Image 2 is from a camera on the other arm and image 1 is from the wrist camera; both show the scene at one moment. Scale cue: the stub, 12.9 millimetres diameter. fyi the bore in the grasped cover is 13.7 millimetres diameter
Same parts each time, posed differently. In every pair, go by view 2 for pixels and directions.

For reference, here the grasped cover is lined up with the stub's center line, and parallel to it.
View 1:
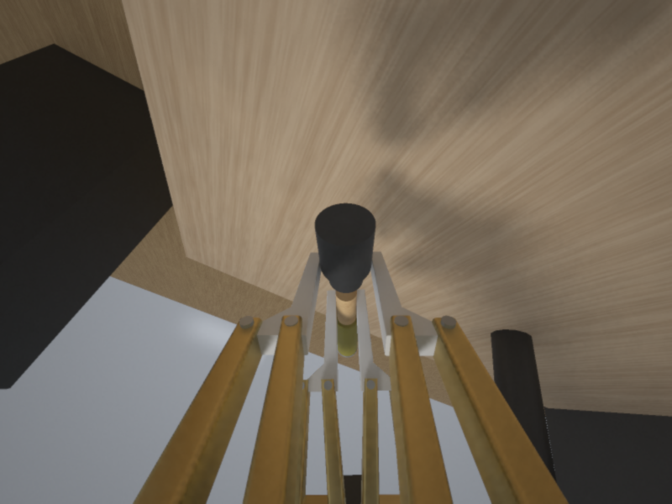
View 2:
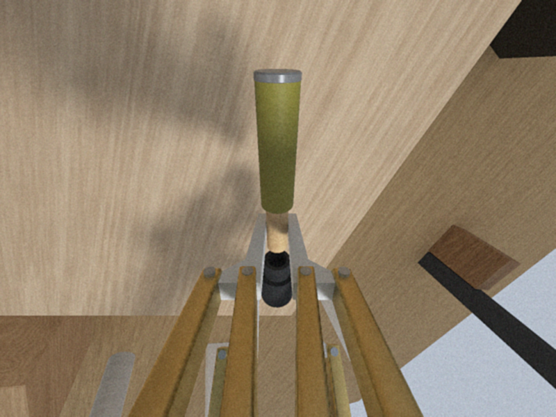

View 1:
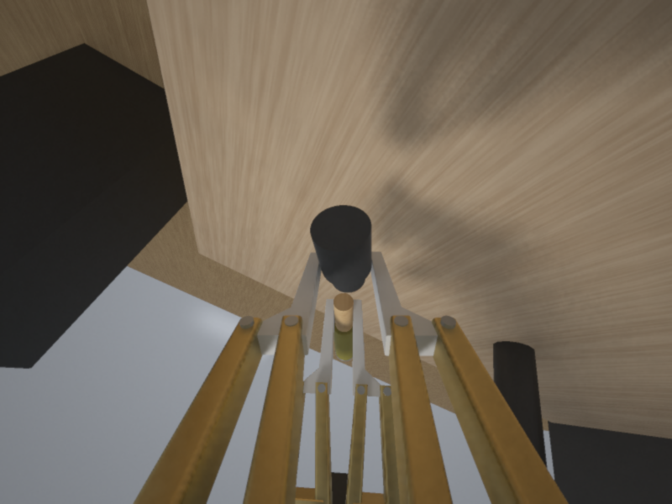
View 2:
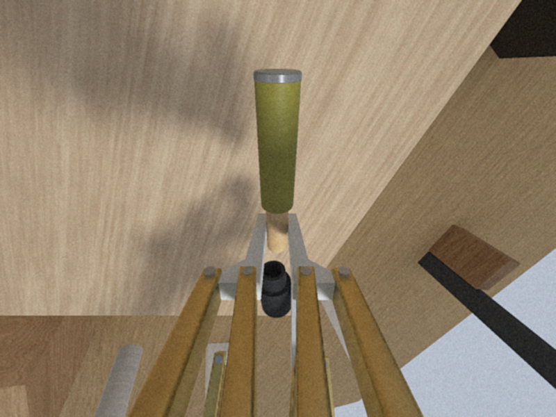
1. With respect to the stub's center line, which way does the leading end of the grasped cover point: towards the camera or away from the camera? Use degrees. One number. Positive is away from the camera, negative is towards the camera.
3
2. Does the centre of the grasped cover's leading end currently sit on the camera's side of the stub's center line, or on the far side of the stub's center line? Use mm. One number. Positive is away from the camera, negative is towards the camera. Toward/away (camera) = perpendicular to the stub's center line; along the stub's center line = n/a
0
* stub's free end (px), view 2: (277, 245)
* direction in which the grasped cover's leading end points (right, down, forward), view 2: [-0.07, -0.82, -0.57]

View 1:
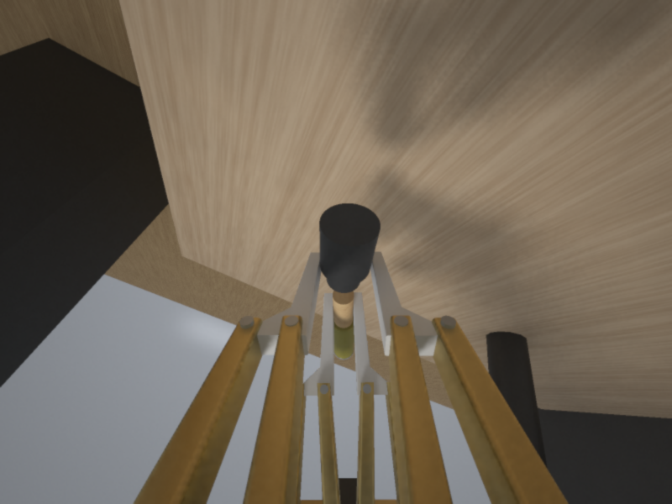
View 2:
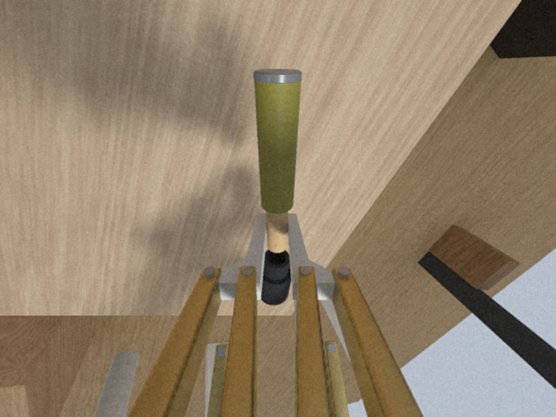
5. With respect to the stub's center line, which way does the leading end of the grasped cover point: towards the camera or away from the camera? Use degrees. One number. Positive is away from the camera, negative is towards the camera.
0
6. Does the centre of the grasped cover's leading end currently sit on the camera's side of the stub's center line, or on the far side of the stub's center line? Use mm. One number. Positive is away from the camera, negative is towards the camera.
2
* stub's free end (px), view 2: (277, 245)
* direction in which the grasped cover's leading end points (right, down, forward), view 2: [0.07, -0.79, -0.61]

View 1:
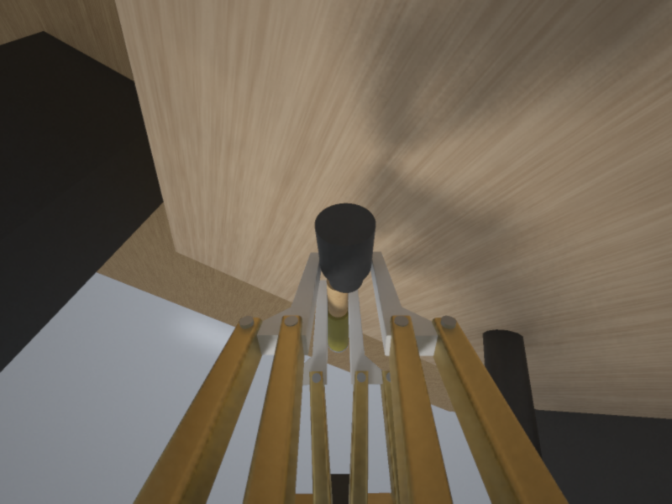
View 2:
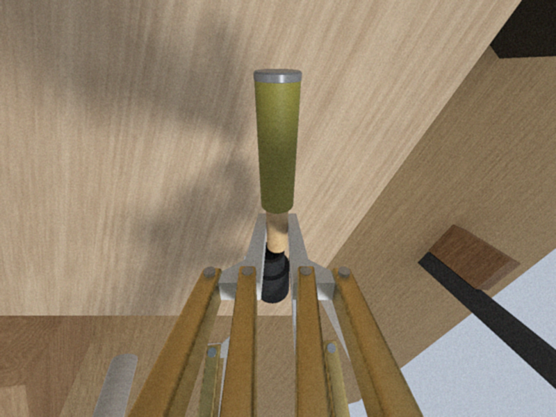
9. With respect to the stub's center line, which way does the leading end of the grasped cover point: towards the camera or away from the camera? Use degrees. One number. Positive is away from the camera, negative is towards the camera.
0
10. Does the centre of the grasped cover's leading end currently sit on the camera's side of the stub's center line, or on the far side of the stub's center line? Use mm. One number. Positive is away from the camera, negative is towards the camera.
-1
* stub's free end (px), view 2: (277, 245)
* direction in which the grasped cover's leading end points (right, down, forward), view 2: [-0.03, -0.79, -0.61]

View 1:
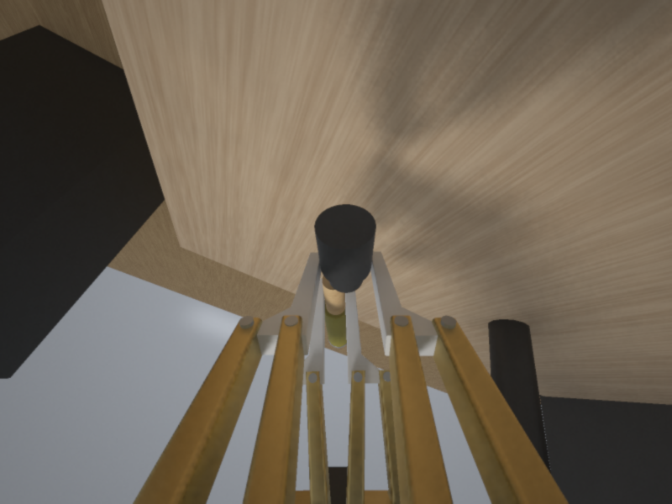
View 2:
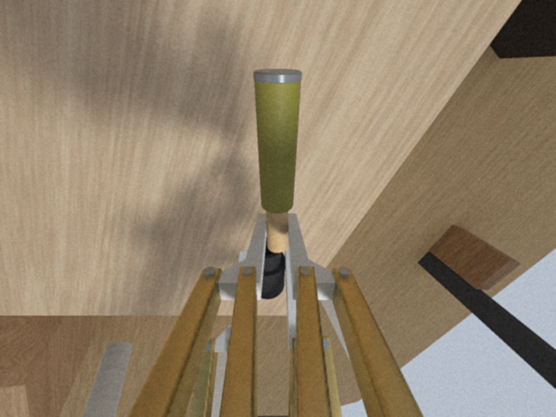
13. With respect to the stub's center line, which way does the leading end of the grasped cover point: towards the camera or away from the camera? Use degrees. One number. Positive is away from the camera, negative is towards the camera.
0
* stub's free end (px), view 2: (277, 245)
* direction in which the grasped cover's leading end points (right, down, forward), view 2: [0.00, -0.79, -0.61]
